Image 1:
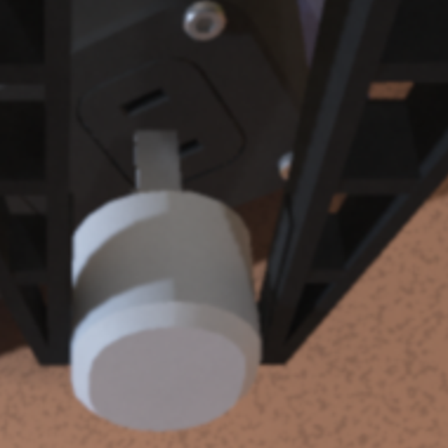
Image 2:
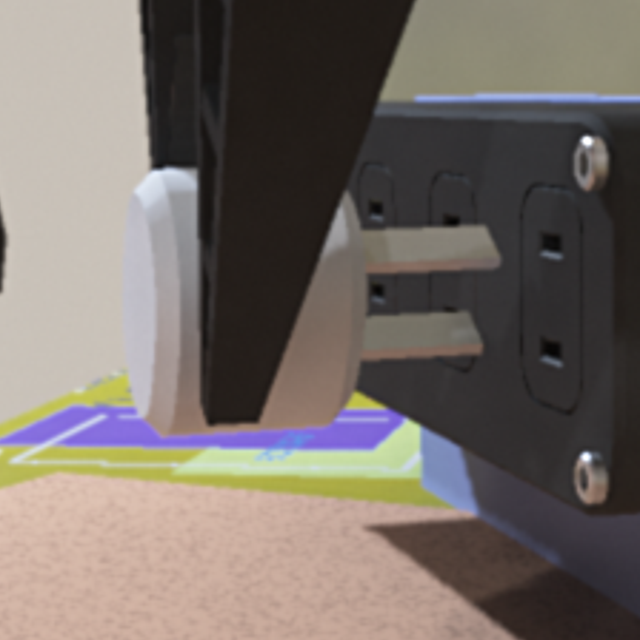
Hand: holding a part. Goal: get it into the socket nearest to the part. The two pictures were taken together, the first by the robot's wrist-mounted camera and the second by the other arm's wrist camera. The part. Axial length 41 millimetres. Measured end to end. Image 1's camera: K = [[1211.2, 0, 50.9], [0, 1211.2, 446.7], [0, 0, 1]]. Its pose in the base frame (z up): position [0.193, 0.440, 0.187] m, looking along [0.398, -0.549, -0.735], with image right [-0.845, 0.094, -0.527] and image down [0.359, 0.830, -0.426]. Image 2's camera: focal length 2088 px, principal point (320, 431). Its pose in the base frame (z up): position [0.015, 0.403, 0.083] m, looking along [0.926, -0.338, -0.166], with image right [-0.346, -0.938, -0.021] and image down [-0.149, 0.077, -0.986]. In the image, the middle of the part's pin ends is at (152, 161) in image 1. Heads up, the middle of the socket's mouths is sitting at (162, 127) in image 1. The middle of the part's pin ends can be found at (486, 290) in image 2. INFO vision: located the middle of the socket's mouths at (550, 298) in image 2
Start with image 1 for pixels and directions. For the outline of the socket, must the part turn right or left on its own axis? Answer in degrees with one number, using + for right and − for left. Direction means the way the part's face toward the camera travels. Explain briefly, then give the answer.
Across its tip, its midline runs from (132, 162) to (172, 161)
Matched to the socket, that would run from (135, 169) to (170, 154)
So it's rolled about 32° right
=> -32
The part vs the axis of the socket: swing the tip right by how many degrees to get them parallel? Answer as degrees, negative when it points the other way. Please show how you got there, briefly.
Tip at (152, 161)
30 mm back along its center line: (161, 316)
If it were straight, that would be at (161, 316)
The difference has a component of 0.0 px right
At about 6.93 px/mm, that's 0.0 / 6.93 = 0.0 mm
Its rear end leans asin(0.0 / 30) = 0° that way
=> 0
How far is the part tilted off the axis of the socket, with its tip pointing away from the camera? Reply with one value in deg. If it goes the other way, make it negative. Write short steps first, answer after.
If it were straight, the part would be seen about 47° from end-on
It's seen about 47° from end-on
Its rear end leans 47 - 47 = 0°
=> 0
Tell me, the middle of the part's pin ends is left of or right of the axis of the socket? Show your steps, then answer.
Tip at (152, 161), socket at (162, 127)
Gap along the axis ≈ 7.5 mm
Pushed straight in, it lands at (150, 127)
Its miss has a component of 11.7 px left
Scale that way ≈ 6.26 px/mm
Offset = 11.7 / 6.26 = 1.9 mm
=> left
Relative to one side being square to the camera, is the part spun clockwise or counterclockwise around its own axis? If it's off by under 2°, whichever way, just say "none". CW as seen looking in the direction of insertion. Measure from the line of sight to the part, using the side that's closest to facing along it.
clockwise
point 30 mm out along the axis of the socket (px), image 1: (172, 275)
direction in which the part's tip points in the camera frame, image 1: [0.00, -0.86, 0.50]
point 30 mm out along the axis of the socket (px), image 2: (304, 310)
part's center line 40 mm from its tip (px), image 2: (151, 305)
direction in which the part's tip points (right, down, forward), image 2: [0.97, -0.06, 0.24]
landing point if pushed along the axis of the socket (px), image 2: (545, 287)
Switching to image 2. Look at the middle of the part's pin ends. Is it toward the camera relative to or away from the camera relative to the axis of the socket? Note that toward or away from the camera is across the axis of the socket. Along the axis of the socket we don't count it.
away
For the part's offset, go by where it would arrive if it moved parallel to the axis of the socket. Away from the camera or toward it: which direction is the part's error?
Away from the camera.
